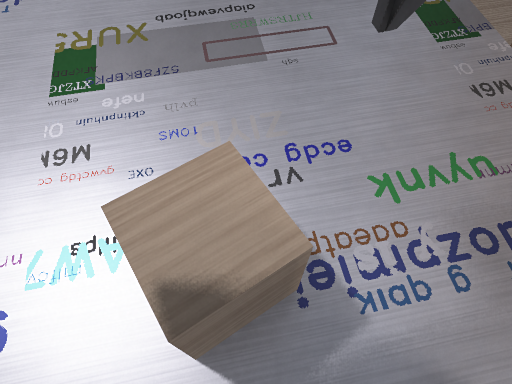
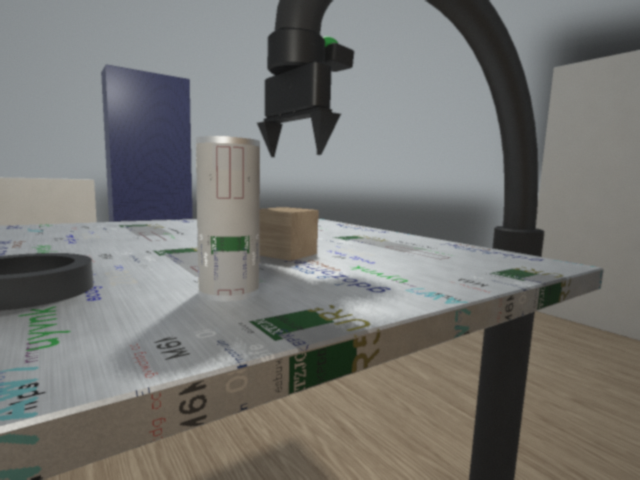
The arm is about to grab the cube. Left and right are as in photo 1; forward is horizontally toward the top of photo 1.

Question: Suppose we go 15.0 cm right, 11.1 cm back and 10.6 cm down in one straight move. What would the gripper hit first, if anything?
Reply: The can
